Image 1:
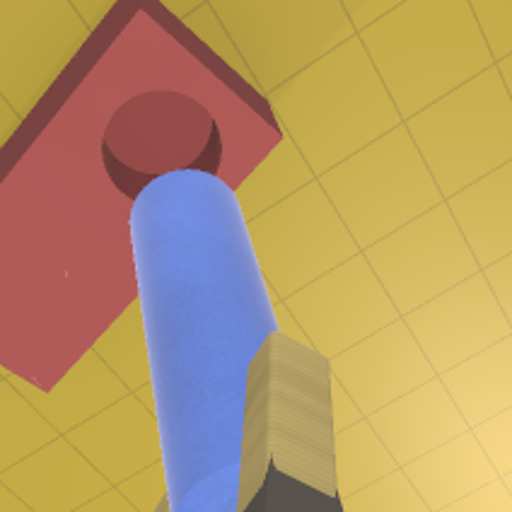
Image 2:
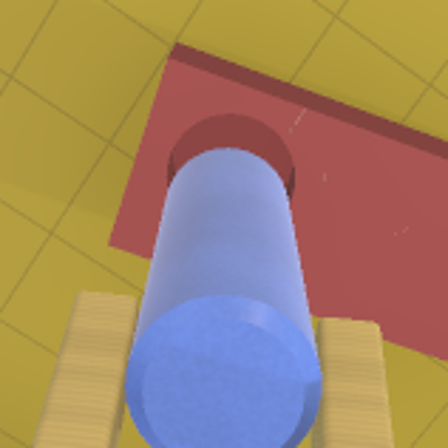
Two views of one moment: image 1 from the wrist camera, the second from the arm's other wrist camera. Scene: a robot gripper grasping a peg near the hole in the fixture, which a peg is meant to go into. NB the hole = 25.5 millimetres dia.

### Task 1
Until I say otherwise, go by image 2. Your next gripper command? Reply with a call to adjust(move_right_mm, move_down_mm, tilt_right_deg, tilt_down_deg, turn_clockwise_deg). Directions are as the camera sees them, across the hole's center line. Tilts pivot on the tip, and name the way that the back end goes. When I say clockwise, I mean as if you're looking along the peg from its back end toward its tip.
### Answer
adjust(-0.3, 2.3, -2, 2, 0)
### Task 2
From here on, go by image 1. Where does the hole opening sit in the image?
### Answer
(162,150)
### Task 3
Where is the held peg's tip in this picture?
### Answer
(184,217)
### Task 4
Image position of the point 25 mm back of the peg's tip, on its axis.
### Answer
(200,286)
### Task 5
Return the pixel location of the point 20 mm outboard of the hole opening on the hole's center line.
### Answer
(169,190)
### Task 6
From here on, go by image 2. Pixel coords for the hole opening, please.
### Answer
(230,178)
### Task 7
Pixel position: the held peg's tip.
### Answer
(227,207)
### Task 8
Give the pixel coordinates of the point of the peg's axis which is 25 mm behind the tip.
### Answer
(226,245)
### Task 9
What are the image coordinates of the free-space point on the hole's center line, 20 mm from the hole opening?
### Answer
(227,205)
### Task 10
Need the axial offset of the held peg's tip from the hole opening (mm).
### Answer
30
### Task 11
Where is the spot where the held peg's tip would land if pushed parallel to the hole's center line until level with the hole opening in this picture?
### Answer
(232,166)
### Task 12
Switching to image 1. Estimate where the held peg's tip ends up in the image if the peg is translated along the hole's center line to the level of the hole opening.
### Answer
(172,155)
